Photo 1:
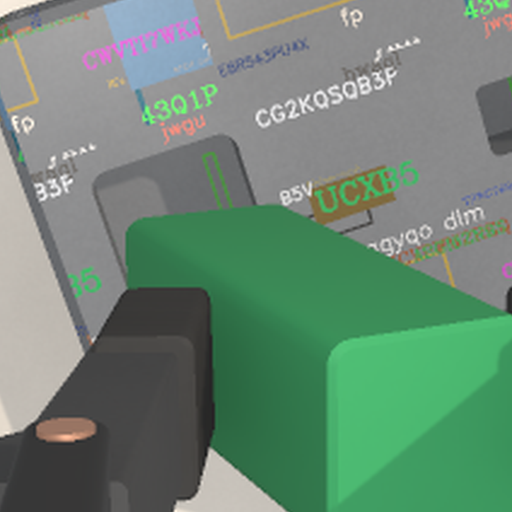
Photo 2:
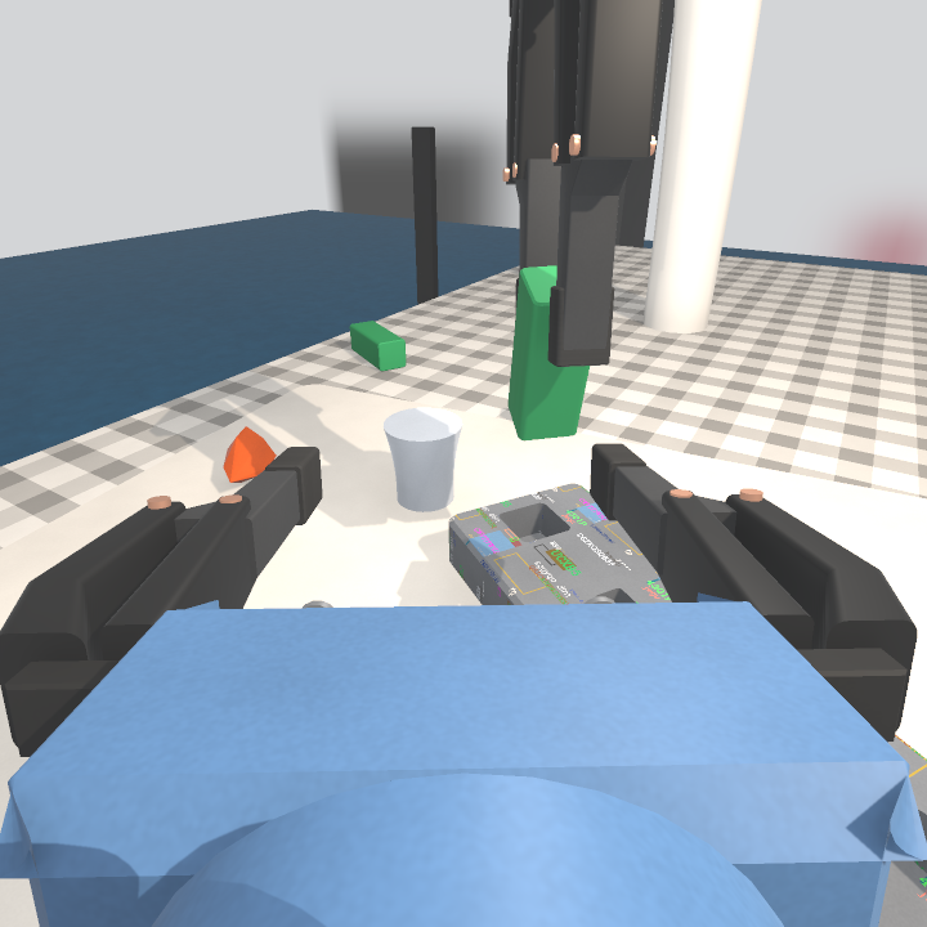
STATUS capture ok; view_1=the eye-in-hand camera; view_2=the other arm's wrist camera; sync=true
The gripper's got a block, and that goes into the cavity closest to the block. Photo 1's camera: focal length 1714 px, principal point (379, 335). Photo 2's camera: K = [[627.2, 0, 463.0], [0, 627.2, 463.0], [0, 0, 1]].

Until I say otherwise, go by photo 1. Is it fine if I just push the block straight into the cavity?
No. Tilt the block's rear end 17.5 degrees left, pivoting on its tip. Twist it 16.5 degrees counterclockwise, as seen from its rear end. Then push it straight in.
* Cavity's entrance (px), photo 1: (184, 223)
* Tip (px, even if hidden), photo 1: (209, 295)
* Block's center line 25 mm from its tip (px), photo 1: (291, 347)
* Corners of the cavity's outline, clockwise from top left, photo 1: (87, 177), (232, 129), (278, 269), (137, 317)
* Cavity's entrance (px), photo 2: (534, 521)
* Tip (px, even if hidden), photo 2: (541, 419)
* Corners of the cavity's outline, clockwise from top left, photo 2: (496, 514), (542, 501), (573, 529), (524, 543)
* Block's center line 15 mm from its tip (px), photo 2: (545, 388)
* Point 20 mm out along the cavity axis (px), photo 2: (536, 480)
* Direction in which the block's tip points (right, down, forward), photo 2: [-0.02, 0.69, 0.72]
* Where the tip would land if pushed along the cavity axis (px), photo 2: (534, 521)
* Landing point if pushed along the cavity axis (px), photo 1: (184, 222)
